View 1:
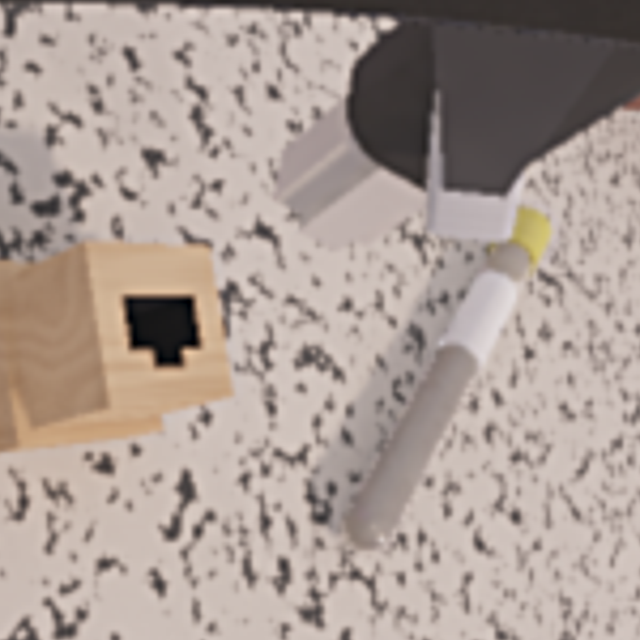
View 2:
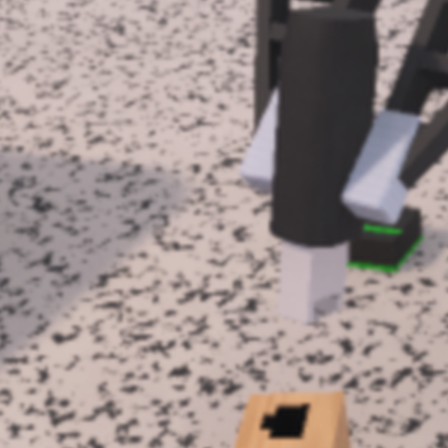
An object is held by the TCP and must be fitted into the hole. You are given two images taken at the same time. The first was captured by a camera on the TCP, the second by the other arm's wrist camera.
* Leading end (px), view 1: [322, 199]
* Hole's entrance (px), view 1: [163, 321]
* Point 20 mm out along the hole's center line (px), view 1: [288, 280]
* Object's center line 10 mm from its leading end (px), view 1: [381, 154]
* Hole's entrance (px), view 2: [289, 421]
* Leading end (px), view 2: [310, 313]
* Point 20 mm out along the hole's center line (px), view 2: [275, 334]
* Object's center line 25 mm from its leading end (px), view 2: [320, 180]
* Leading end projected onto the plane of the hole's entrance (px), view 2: [326, 424]
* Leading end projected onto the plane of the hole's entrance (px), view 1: [162, 261]

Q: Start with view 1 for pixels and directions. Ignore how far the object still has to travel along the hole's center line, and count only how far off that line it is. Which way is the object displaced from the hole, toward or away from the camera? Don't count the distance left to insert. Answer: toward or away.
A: away

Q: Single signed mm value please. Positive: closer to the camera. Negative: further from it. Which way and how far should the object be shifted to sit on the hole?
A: 3

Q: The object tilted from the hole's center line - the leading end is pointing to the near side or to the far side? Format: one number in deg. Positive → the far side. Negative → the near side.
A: 9

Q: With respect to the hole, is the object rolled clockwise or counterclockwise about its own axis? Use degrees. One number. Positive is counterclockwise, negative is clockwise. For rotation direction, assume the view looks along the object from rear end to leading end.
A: -28

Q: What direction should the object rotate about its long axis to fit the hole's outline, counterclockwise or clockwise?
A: Counterclockwise

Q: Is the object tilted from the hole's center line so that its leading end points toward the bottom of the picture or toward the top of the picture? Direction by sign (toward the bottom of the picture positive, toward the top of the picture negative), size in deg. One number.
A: 12

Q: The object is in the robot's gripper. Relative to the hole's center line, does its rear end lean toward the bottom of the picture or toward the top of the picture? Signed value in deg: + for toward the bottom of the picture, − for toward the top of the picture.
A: -12
